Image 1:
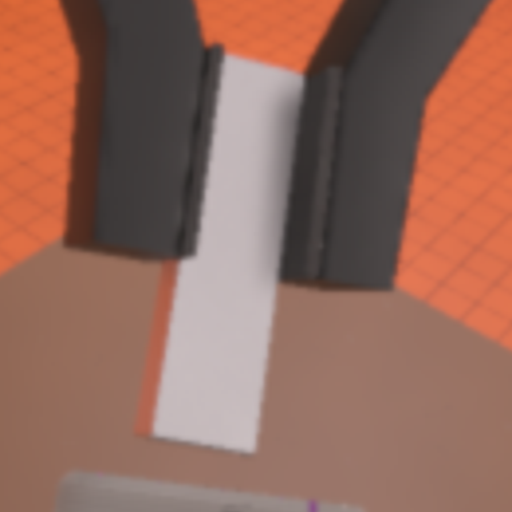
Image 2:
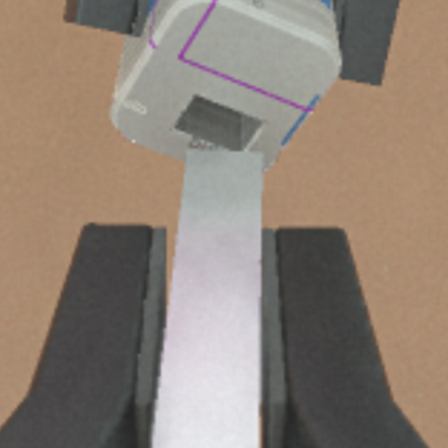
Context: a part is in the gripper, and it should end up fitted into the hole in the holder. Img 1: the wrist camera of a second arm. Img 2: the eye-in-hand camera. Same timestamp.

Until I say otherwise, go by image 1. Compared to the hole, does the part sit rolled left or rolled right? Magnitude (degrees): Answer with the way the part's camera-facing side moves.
26° right
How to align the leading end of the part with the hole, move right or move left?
right
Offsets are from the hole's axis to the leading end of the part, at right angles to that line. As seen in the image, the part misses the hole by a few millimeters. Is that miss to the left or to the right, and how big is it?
To the left, 2.3 mm
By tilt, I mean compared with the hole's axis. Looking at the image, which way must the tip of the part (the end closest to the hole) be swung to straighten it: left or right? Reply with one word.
right
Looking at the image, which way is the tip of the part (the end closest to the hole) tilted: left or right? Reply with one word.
left
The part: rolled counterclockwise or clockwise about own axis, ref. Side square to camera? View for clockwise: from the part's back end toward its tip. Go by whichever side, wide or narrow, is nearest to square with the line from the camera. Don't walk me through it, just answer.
counterclockwise
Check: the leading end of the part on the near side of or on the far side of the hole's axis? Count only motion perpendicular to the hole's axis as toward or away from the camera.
far side
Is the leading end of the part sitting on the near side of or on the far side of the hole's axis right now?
far side
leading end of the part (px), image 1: (192, 445)
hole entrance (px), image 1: (210, 487)
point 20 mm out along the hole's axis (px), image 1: (232, 285)
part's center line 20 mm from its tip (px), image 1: (221, 253)
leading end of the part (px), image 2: (224, 167)
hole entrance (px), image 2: (218, 127)
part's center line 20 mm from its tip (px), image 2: (216, 291)
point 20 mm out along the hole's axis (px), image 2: (214, 244)
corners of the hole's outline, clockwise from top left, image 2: (195, 97), (264, 124), (240, 156), (173, 130)
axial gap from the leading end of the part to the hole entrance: 3.8 mm
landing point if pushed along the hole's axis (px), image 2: (225, 147)
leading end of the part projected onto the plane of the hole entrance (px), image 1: (188, 484)
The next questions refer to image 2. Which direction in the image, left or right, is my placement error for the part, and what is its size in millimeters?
Right, 1.1 mm
